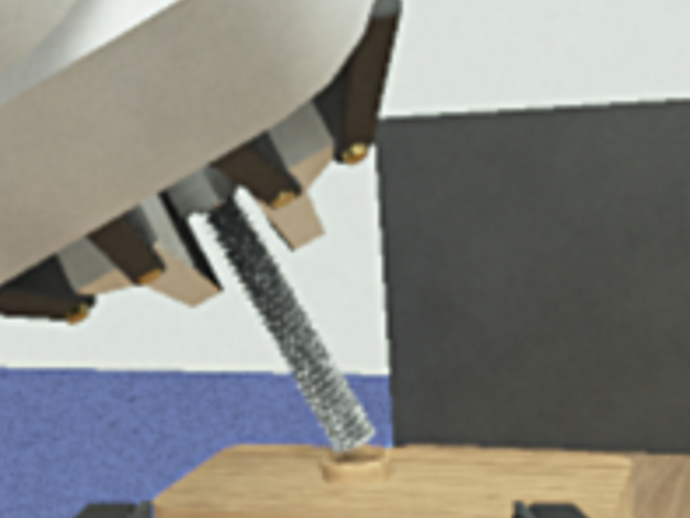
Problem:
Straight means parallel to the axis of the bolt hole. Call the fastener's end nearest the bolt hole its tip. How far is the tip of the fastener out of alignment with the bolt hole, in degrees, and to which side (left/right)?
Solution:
25 degrees, right
